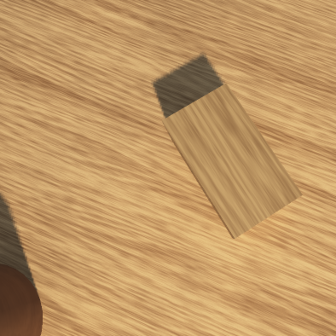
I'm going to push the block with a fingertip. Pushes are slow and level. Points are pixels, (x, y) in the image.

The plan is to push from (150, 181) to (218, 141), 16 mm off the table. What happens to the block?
It slides, and turns clockwise by about 35° (seen from above).
